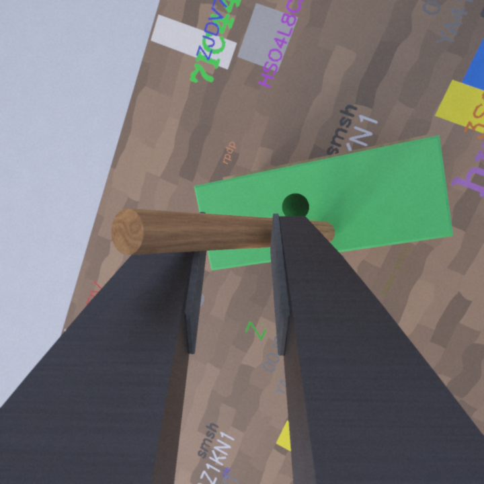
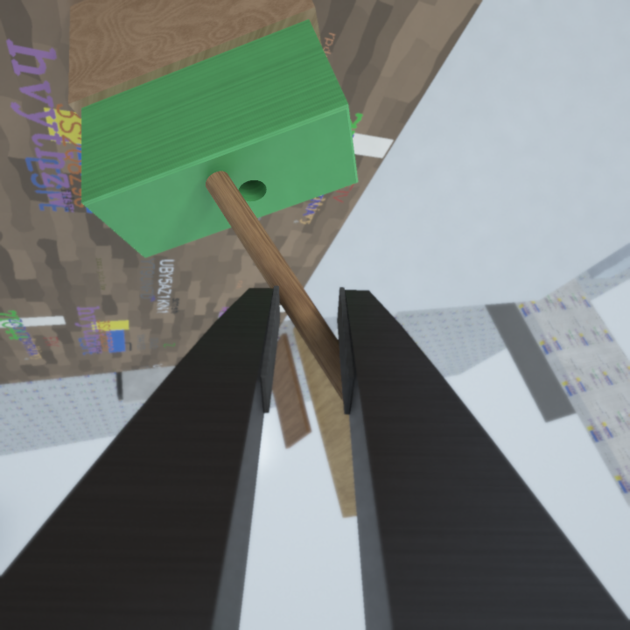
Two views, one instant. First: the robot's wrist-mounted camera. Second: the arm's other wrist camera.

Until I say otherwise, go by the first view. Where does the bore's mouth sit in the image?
(295, 206)
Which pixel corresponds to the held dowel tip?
(323, 232)
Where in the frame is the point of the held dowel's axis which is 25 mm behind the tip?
(286, 232)
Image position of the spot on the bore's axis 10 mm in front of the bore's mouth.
(290, 210)
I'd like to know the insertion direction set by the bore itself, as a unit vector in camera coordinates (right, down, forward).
[0.27, -0.16, 0.95]
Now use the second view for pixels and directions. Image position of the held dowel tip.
(217, 181)
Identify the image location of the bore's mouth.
(252, 191)
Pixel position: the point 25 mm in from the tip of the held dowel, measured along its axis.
(263, 252)
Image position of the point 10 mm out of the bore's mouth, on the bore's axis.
(259, 217)
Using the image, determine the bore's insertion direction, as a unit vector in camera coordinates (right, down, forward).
[-0.26, -0.87, 0.42]
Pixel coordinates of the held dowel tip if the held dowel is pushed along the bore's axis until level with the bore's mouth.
(216, 177)
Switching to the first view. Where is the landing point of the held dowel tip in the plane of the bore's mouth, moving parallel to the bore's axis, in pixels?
(324, 232)
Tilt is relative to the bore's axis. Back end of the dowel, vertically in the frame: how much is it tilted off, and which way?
7°, up
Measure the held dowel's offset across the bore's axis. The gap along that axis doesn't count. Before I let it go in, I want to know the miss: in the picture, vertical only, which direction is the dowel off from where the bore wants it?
Down
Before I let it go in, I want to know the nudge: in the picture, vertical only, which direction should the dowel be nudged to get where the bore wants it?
Up
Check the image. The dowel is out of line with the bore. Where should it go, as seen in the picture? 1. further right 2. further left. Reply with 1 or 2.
2
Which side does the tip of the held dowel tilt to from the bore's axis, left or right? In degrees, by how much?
17° right
